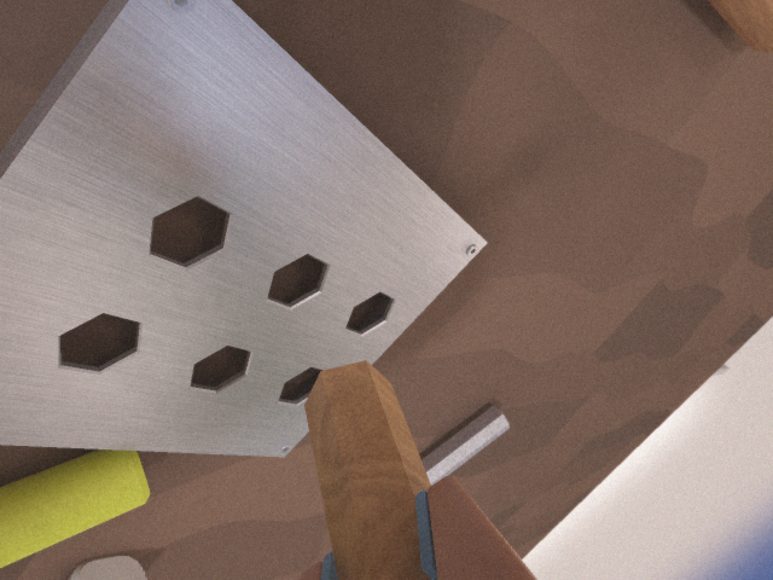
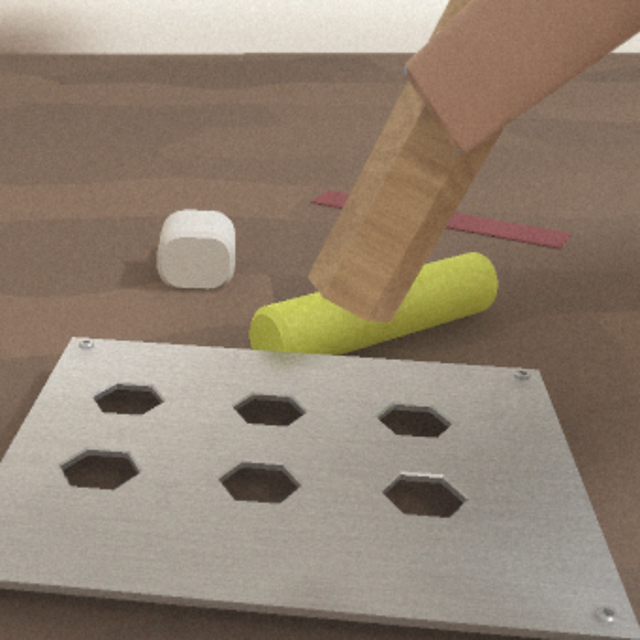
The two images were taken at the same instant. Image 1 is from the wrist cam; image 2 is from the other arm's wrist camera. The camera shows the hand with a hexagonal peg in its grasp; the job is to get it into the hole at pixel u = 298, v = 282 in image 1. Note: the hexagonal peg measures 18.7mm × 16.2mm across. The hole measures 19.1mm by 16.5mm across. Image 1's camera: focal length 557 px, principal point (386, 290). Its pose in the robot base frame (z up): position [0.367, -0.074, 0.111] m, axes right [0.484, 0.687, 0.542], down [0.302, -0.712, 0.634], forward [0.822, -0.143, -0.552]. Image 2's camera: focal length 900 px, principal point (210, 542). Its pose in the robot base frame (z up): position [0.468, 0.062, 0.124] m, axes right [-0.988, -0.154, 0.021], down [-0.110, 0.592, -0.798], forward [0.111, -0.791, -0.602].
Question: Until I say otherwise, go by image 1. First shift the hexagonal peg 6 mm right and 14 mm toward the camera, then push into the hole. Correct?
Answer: No. That move goes the wrong way. Tilt the hexagonal peg's rear end 12° right and 19° away from the camera, pivoting on its tip. Roll it 9° counterclockwise, as seen from its rear end. Shift the hexagonal peg 6 mm right and 14 mm away from the camera. Then guide it straight in.
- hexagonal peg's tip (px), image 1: (348, 394)
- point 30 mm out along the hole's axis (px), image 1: (354, 359)
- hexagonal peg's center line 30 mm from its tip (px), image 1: (384, 518)
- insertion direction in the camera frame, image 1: [-0.54, -0.63, 0.55]
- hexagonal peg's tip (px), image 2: (349, 299)
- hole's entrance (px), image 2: (260, 480)
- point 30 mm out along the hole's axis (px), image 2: (267, 359)
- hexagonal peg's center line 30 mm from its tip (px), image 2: (430, 151)
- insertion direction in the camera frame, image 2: [-0.02, 0.80, 0.60]
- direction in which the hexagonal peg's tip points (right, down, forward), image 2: [-0.41, 0.75, 0.53]
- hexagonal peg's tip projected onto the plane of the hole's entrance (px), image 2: (327, 485)
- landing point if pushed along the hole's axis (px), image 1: (260, 265)
